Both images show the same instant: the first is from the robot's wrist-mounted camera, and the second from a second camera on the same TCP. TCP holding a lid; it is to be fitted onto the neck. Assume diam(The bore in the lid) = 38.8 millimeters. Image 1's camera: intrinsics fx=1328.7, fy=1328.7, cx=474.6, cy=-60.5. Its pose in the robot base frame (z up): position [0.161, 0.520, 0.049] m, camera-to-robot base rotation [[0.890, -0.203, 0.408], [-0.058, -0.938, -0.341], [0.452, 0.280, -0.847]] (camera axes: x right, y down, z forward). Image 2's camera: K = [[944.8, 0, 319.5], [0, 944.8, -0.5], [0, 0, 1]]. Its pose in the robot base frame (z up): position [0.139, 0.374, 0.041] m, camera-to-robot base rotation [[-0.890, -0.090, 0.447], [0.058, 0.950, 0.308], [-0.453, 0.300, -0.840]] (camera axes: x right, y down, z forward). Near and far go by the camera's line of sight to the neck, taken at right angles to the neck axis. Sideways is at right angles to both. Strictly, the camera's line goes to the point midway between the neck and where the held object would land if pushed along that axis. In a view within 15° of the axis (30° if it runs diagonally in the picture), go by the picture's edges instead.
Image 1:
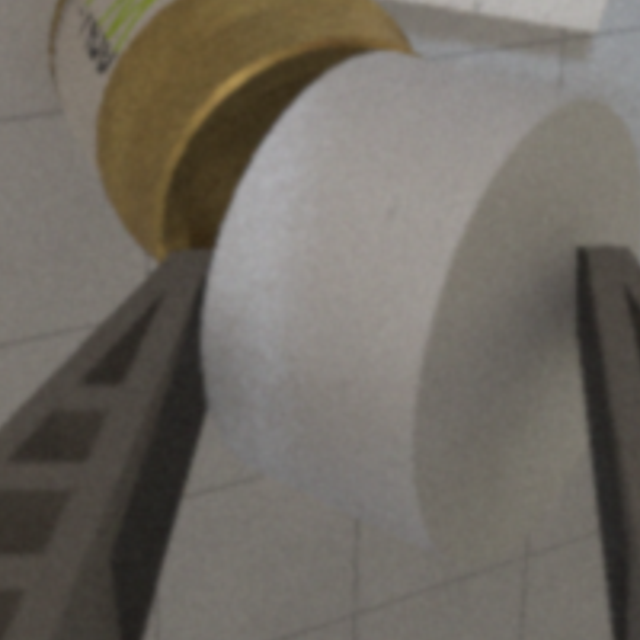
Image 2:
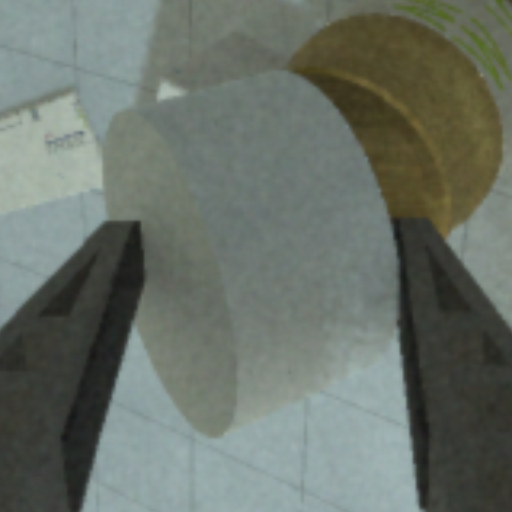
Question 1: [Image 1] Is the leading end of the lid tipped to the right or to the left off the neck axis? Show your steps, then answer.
Leading end at (347, 258)
20 mm back along its center line: (517, 317)
If it were straight, that would be at (430, 367)
The difference has a component of 100.8 px to the right
At about 11.14 px/mm, that's 100.8 / 11.14 = 9.0 mm
Its back end leans asin(9.0 / 20) = 27° that way, so its leading end points to the left
So: left
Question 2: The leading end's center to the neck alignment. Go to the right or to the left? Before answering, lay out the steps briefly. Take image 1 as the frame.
Leading end at (347, 258), neck at (325, 199)
Gap along the axis ≈ 11.1 mm
Pushed straight on, it lands at (309, 209)
Its miss has a component of 18.8 px to the left
Scale that way ≈ 9.4 px/mm
Offset = 18.8 / 9.4 = 2.0 mm
So: right
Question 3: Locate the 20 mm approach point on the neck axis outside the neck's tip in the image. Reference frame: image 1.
(399, 291)
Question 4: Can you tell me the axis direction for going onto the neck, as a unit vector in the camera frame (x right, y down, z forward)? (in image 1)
[-0.45, -0.28, 0.85]
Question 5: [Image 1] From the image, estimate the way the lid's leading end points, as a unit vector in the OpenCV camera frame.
[-0.85, -0.15, 0.51]
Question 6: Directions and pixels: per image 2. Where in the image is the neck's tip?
(333, 182)
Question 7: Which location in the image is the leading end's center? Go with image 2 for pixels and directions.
(311, 217)
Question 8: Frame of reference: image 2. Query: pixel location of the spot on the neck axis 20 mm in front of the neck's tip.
(268, 250)
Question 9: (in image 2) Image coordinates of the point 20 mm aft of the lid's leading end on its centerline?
(181, 263)
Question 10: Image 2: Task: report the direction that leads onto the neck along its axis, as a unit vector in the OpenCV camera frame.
[0.45, -0.30, 0.84]
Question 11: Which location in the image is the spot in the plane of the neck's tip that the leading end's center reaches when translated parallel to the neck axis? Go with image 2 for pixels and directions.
(344, 181)
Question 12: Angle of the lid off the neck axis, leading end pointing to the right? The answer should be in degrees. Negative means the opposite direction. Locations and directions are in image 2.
24
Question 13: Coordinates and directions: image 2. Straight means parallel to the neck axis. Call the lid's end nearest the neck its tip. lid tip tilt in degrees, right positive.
24
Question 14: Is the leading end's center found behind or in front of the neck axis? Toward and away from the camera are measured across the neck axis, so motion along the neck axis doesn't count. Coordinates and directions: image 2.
in front
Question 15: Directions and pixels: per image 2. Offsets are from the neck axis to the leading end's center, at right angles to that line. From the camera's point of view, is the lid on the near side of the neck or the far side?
The near side.
